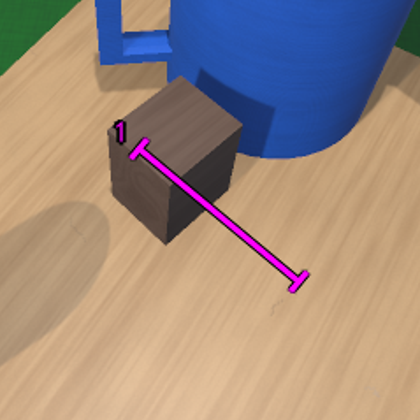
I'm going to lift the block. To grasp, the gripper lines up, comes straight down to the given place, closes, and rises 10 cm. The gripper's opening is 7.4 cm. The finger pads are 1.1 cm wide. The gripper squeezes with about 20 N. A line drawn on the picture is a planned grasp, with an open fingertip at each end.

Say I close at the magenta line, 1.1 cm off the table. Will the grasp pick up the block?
Yes
